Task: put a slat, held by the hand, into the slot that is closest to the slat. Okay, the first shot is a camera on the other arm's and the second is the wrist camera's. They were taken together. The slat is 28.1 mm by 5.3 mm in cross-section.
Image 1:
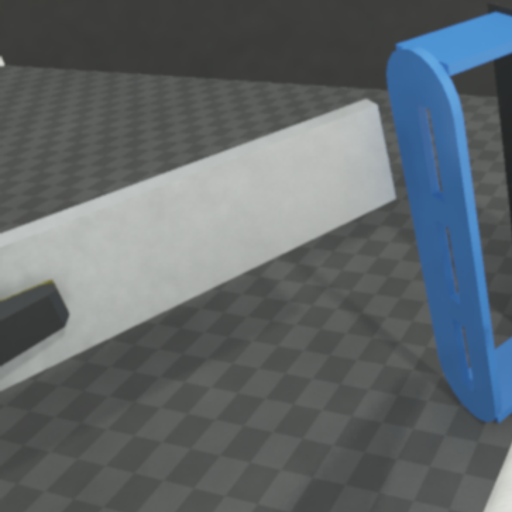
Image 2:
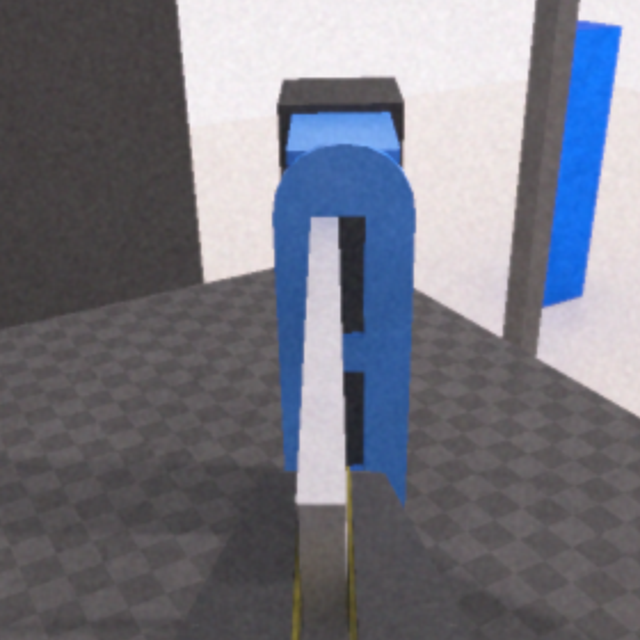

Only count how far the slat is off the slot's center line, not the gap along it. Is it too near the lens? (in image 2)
Yes
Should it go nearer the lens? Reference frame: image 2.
No
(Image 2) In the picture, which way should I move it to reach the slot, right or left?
right
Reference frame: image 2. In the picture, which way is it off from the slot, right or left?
left
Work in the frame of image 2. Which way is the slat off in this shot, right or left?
It's off to the left.
